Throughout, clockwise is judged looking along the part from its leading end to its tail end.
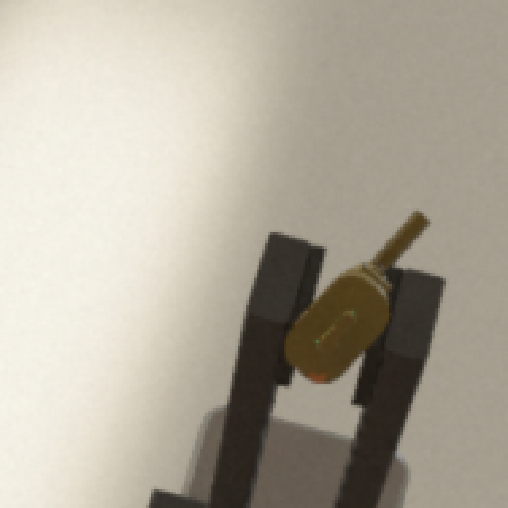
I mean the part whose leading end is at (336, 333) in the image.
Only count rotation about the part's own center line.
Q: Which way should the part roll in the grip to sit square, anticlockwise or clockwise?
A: anticlockwise

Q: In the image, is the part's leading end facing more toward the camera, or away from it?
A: toward
